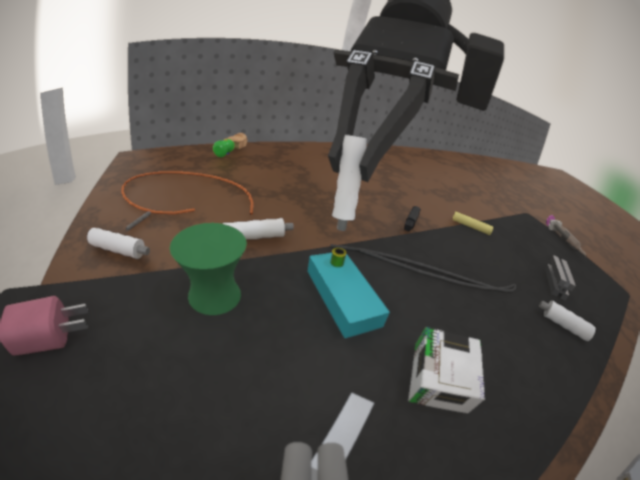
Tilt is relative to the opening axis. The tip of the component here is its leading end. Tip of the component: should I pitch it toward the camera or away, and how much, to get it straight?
Away, 13°
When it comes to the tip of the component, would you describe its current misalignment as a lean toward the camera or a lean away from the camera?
Toward
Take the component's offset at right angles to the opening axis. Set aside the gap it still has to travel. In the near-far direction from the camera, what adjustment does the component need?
Move it nearer the camera.
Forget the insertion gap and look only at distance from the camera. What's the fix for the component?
Move it toward the camera.
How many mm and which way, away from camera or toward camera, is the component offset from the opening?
11.1 mm away from the camera.
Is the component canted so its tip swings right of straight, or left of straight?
Right
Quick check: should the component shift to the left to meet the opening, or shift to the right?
It should shift to the right.
